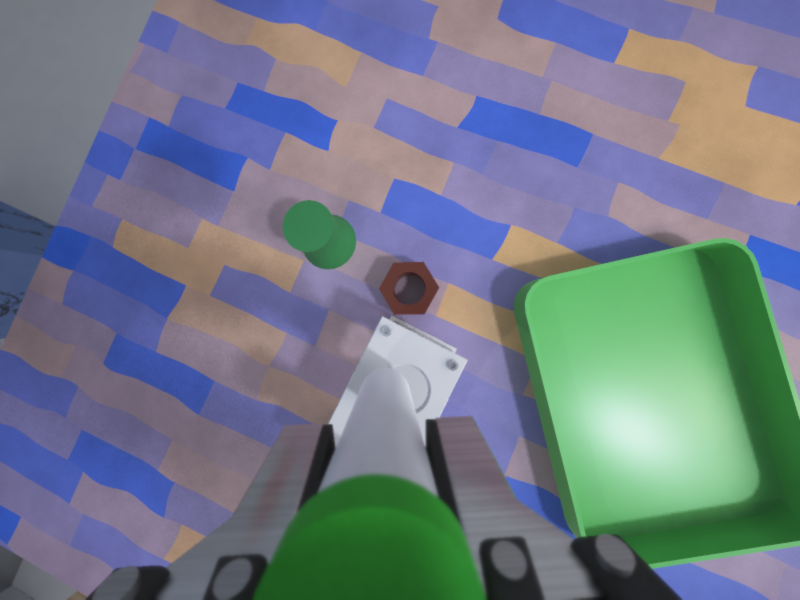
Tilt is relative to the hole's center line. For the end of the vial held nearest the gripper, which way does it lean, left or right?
right
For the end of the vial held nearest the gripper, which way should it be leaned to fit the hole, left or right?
left
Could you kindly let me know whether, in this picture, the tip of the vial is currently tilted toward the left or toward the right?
The tip is tilted toward the left.
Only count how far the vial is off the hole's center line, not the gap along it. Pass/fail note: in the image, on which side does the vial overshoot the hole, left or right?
Left
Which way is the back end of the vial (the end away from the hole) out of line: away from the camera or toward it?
Toward it
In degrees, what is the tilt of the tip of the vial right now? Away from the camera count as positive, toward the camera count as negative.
+2.6°
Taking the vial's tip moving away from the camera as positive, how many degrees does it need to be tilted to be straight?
-2.6°
